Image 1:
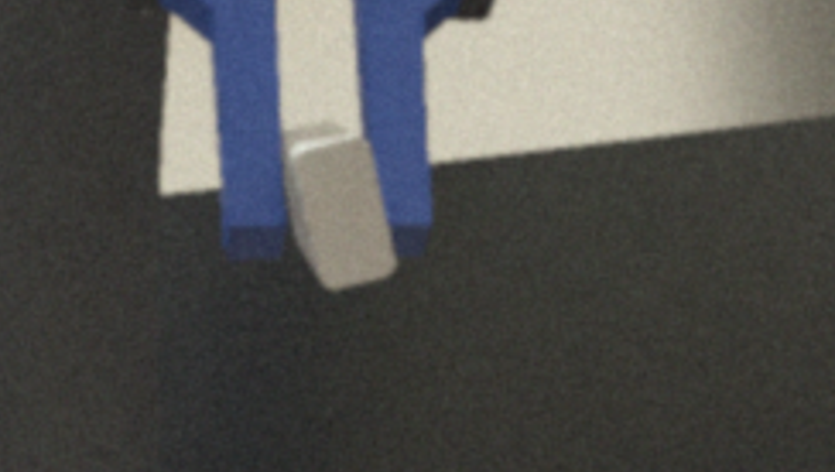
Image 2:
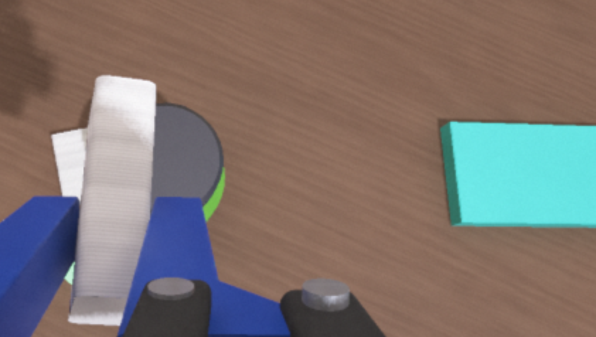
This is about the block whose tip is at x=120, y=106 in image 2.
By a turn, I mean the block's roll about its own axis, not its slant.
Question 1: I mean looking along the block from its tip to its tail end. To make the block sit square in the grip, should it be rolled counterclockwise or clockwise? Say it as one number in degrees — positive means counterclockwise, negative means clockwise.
-13.1
